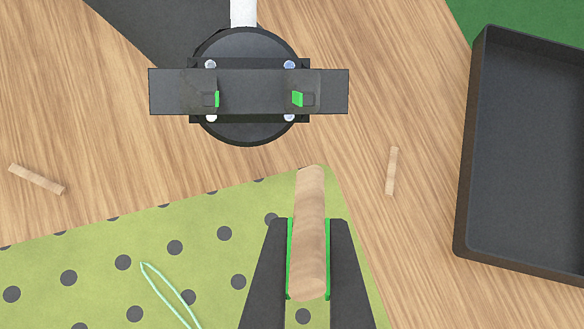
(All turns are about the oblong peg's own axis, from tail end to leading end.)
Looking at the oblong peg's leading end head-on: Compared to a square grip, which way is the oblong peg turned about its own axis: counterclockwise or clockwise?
clockwise
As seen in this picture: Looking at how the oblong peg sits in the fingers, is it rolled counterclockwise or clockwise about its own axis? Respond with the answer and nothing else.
counterclockwise
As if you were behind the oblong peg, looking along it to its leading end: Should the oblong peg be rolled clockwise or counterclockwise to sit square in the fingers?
clockwise
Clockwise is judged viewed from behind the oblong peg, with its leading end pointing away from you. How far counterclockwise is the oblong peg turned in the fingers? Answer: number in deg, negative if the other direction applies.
23
